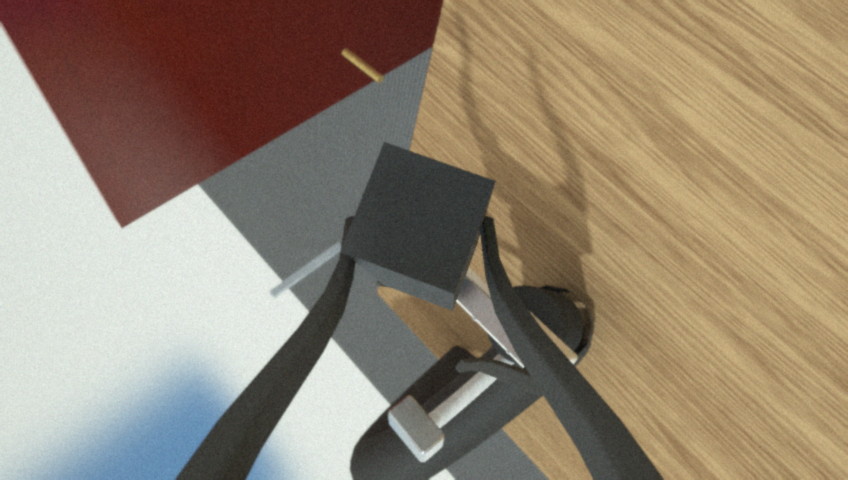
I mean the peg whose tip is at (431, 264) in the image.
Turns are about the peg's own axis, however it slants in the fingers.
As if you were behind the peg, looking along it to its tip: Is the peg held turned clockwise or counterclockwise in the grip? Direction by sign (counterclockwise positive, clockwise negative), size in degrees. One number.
-21

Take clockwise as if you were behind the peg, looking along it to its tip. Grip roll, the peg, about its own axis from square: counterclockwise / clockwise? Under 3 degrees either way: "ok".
Clockwise
